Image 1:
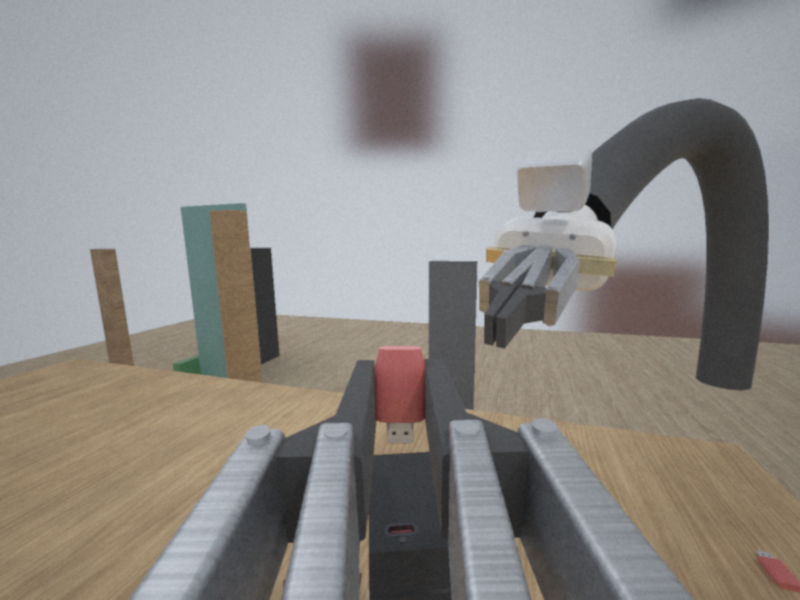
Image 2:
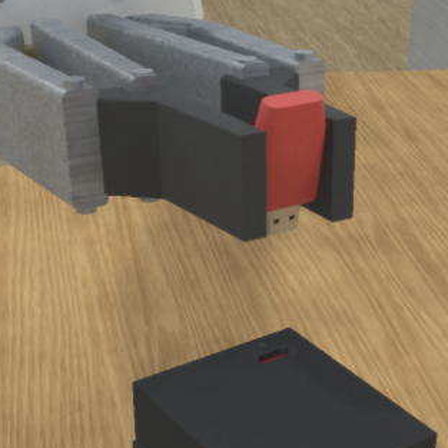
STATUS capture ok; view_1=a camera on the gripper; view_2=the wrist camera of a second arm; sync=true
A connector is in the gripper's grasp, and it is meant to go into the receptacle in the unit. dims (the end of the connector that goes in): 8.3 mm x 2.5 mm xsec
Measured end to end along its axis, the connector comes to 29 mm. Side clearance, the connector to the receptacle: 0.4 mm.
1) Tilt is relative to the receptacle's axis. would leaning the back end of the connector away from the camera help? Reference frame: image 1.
no
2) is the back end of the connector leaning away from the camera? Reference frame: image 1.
yes
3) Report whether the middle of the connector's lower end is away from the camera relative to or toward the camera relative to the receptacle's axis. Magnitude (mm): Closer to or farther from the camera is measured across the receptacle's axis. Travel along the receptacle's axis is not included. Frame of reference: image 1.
0 mm
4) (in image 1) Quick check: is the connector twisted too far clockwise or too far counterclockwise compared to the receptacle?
clockwise
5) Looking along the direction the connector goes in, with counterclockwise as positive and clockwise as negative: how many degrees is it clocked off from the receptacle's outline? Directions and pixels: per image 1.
-4°
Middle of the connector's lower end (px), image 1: (400, 442)
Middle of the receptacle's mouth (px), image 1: (401, 529)
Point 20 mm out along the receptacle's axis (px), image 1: (400, 472)
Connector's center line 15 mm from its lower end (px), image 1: (400, 393)
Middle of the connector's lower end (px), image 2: (279, 230)
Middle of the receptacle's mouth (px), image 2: (274, 355)
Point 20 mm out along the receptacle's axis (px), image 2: (277, 275)
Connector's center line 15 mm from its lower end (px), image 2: (286, 164)
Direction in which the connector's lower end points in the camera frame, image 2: [-0.12, 0.75, 0.65]
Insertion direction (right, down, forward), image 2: [-0.07, 0.82, 0.57]
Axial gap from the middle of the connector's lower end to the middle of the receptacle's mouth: 30 mm
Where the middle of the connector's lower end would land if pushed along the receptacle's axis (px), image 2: (274, 355)
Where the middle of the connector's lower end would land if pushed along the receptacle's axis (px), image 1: (401, 529)
